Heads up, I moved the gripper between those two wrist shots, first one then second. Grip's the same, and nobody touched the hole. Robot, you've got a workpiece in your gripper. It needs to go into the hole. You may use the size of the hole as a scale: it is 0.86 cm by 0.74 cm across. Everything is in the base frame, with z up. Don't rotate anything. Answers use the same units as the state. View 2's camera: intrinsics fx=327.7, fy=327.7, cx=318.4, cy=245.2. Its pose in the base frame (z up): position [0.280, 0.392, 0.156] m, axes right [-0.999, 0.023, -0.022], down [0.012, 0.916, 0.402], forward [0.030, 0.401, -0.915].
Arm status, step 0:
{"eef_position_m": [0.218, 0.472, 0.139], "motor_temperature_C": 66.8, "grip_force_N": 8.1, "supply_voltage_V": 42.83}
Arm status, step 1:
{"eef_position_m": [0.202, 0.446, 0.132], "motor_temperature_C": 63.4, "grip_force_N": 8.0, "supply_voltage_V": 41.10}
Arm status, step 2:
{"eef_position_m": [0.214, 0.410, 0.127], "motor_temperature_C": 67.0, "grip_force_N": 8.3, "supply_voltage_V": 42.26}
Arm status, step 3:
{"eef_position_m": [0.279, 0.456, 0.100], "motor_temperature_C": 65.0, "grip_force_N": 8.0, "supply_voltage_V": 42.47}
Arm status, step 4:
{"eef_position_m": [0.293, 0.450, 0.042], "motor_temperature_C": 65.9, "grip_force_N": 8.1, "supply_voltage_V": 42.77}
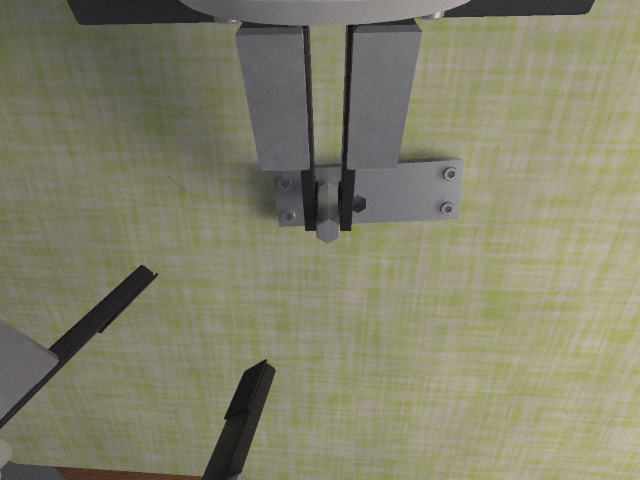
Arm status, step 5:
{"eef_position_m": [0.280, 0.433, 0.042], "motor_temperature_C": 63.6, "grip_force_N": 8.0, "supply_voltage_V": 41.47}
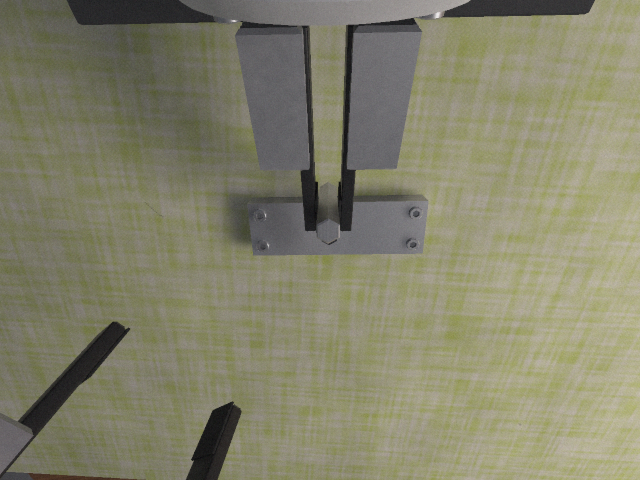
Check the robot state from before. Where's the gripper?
[0.280, 0.433, 0.042]

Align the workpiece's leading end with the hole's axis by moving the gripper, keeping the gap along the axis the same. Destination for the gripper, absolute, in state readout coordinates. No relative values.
[0.280, 0.456, 0.042]

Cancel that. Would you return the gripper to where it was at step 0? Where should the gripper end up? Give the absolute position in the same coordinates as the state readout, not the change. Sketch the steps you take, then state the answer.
Now at [0.280, 0.433, 0.042]
Move by [-0.062, 0.039, 0.097]
x: 0.280 - 0.062 = 0.218
y: 0.433 + 0.039 = 0.472
z: 0.042 + 0.097 = 0.139
Answer: [0.218, 0.472, 0.139]

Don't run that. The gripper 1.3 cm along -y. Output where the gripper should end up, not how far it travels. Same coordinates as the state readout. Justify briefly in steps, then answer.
Now at [0.280, 0.433, 0.042]
Move by [0.000, -0.013, 0.000]
x: 0.280 + 0.000 = 0.280
y: 0.433 - 0.013 = 0.420
z: 0.042 + 0.000 = 0.042
Answer: [0.280, 0.420, 0.042]
